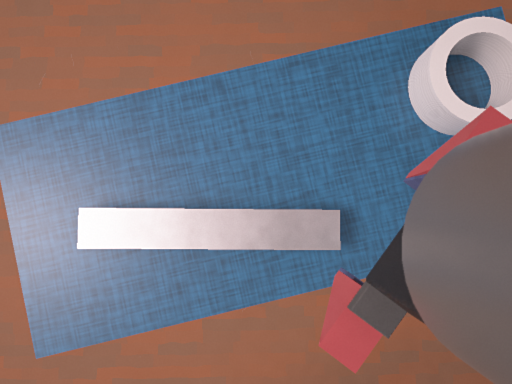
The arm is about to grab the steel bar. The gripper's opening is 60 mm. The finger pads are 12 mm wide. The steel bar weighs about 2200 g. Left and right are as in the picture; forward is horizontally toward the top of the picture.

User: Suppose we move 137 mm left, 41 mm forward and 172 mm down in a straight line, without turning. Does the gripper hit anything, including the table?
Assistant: Yes
